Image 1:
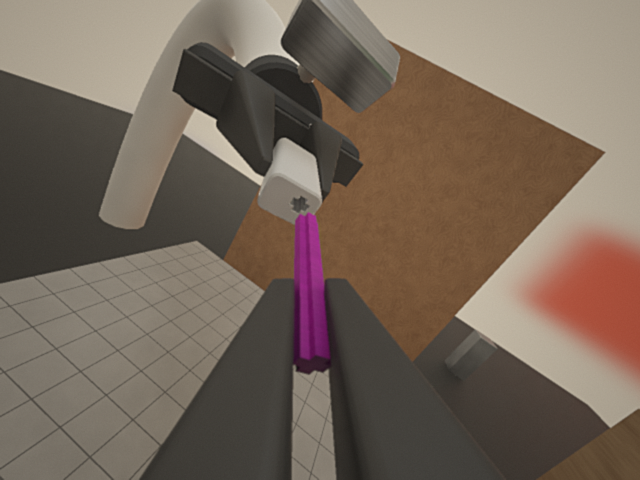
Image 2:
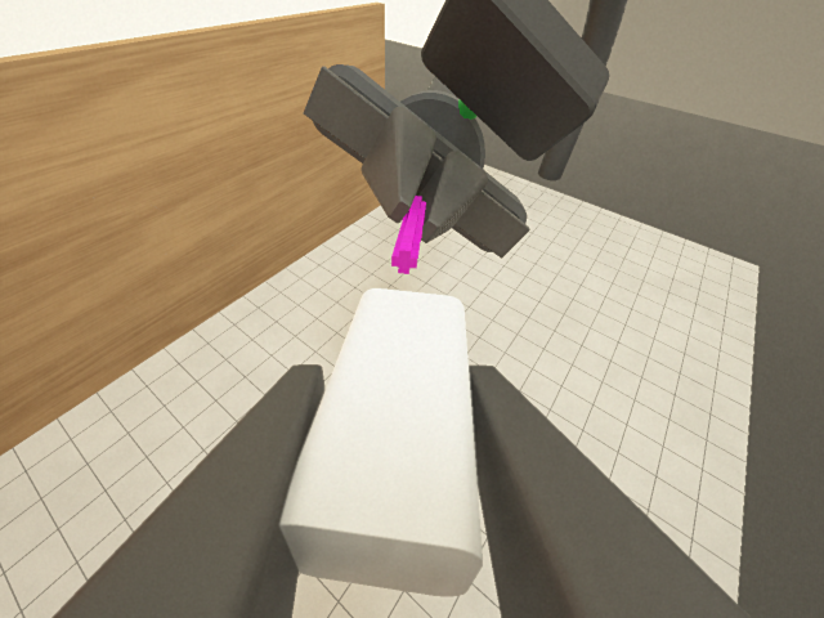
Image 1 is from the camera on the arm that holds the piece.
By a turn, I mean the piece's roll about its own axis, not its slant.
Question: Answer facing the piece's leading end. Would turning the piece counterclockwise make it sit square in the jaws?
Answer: no

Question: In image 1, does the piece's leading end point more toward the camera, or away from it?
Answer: away

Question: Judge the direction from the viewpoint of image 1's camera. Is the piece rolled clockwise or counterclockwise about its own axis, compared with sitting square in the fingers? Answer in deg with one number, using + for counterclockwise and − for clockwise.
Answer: -31

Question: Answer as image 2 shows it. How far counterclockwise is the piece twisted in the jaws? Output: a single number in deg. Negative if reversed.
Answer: +31

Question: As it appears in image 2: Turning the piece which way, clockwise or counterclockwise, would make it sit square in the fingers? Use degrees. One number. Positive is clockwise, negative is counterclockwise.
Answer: +31

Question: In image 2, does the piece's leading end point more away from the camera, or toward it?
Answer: toward
